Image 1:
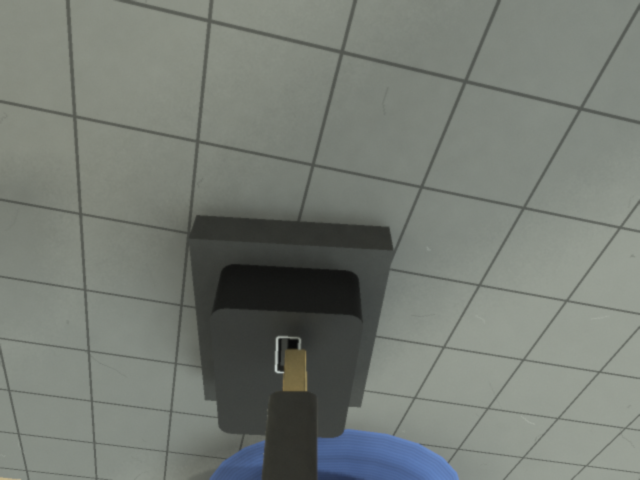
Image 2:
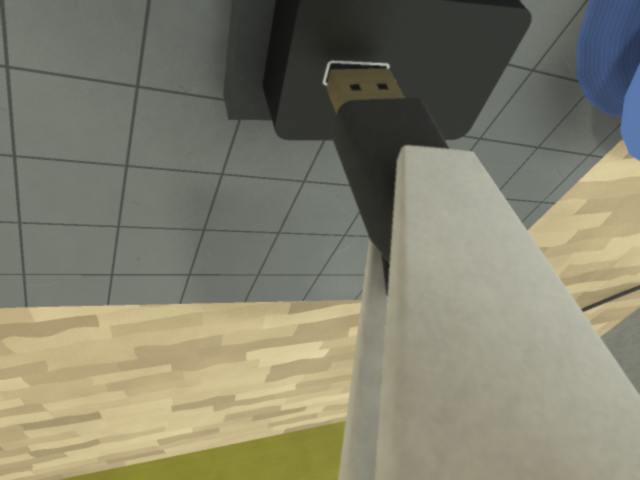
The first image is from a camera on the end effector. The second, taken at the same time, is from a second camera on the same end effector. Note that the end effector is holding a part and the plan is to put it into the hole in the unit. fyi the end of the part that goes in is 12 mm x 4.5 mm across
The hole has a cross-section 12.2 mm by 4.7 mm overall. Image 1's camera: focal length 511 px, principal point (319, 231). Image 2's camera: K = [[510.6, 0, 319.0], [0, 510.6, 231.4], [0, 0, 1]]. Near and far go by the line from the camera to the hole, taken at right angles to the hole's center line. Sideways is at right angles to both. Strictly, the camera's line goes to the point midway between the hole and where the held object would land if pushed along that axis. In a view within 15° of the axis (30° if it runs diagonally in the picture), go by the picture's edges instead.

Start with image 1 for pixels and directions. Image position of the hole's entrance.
(287, 355)
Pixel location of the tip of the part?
(296, 366)
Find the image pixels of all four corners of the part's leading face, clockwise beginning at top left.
(285, 348), (305, 348), (306, 382), (287, 382)
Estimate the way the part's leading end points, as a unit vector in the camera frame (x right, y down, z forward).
[0.00, -0.60, 0.80]
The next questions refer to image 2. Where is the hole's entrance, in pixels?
(356, 74)
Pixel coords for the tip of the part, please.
(357, 78)
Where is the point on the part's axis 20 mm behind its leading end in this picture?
(391, 150)
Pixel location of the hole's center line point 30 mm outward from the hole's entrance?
(407, 183)
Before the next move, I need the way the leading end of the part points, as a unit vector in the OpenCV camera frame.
[-0.24, -0.78, 0.57]
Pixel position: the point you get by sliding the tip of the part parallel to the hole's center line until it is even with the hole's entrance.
(351, 64)
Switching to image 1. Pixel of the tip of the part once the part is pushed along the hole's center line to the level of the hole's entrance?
(296, 351)
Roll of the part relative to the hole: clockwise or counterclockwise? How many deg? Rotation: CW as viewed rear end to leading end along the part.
counterclockwise, 4°
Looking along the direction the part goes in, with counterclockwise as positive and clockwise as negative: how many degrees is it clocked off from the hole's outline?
4°
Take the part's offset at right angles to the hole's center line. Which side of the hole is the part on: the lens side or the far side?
the lens side
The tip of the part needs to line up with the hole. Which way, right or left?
left
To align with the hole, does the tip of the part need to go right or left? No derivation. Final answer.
left
